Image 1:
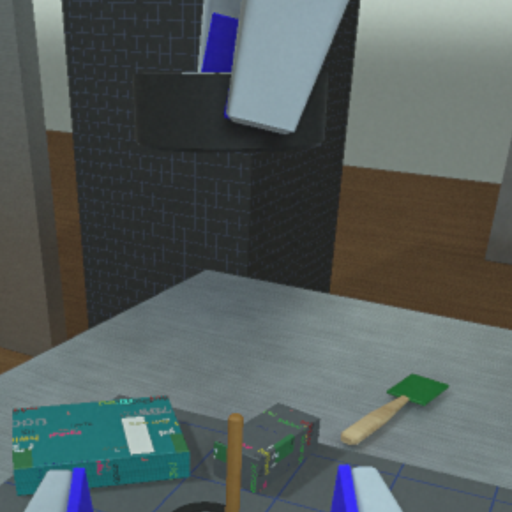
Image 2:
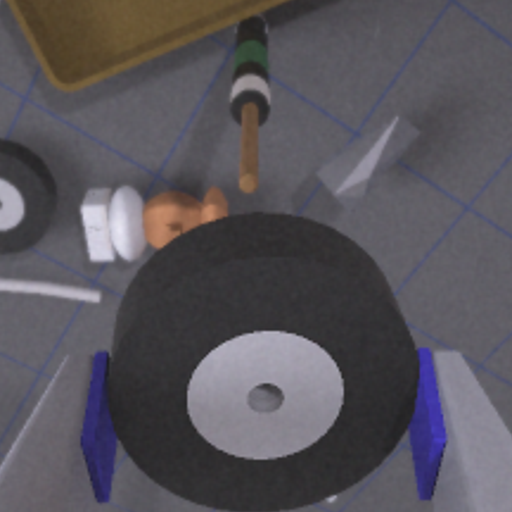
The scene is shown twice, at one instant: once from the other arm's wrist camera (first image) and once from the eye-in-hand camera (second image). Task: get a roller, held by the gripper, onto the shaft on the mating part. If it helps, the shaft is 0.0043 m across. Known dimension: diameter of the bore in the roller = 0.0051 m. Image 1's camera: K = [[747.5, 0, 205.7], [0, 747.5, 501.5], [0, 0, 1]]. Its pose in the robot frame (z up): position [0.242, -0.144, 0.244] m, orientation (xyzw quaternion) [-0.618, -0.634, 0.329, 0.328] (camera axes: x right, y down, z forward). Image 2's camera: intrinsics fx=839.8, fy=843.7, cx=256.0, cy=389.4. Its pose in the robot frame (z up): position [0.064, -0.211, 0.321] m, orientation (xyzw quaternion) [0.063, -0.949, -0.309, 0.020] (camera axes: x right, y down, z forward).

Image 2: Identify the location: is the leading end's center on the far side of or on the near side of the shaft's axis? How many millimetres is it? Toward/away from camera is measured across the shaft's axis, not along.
near side, 3.5 mm
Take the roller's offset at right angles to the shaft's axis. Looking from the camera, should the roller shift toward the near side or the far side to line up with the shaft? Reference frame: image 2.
Far side
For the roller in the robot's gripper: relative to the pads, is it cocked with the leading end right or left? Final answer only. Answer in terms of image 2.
left
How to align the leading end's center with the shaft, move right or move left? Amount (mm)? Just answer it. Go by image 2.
left, 1.9 mm
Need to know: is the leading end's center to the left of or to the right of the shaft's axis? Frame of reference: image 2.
right
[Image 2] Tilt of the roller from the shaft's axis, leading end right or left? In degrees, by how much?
left, 4°
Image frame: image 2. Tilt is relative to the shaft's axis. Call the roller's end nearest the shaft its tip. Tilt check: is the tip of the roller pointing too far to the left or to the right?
left
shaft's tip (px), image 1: (236, 415)
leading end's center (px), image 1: (229, 143)
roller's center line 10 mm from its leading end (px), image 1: (230, 93)
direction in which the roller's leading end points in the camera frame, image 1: [0.01, 0.86, 0.50]
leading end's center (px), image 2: (257, 343)
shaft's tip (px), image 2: (248, 185)
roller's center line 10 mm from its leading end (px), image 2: (263, 381)
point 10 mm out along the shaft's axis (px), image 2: (248, 203)
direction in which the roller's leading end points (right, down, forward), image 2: [-0.08, -0.58, 0.81]
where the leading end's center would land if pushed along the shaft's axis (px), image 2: (257, 169)
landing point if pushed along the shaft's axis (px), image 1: (222, 412)
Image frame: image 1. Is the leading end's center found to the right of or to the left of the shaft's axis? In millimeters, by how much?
left, 3.7 mm
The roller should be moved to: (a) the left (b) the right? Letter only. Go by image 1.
b
